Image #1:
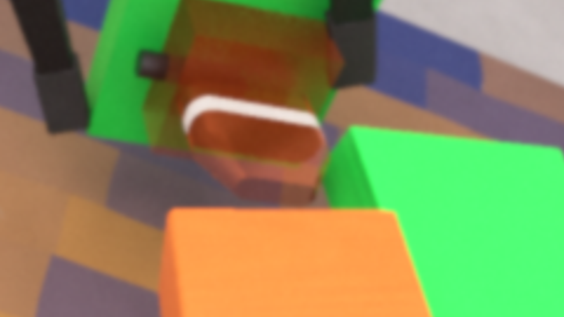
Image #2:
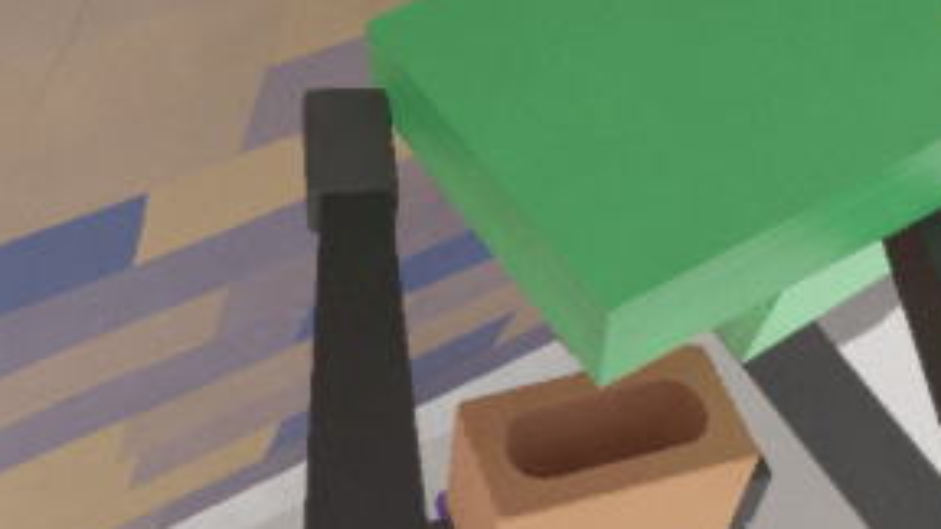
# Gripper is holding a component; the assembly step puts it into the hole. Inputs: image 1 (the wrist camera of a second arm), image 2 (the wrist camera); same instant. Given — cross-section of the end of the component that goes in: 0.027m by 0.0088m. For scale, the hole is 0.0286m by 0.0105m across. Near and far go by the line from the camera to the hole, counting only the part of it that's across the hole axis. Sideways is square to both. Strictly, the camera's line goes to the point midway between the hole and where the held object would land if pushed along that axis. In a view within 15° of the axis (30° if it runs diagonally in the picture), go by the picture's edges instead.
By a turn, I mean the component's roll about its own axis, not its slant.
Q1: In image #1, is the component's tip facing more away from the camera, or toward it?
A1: toward

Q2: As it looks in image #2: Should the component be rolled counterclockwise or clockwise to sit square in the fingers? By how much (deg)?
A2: clockwise, 25.8°

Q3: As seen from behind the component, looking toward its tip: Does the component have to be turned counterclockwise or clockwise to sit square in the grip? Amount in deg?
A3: clockwise, 25.8°

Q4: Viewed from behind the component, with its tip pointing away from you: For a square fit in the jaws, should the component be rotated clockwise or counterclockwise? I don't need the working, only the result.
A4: clockwise

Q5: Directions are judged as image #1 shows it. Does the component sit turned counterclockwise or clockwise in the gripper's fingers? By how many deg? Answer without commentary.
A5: clockwise, 25.8°
